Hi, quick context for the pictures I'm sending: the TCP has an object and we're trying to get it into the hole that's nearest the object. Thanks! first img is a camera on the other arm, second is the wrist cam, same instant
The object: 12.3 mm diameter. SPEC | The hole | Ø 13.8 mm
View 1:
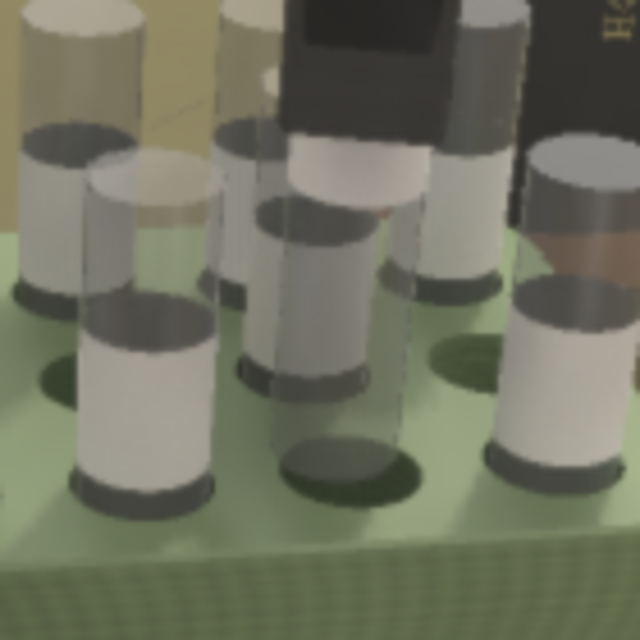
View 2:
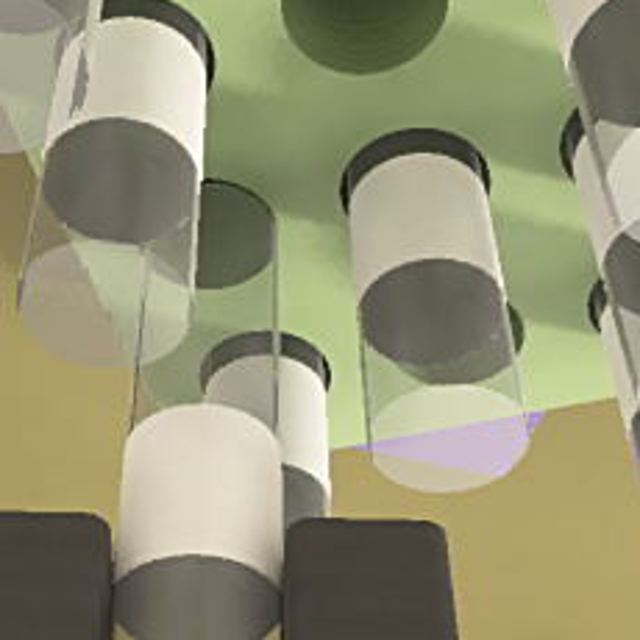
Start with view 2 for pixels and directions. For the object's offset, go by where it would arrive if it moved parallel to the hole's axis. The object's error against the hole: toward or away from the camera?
Toward

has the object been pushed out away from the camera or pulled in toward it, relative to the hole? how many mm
pulled in toward the camera, 1.9 mm
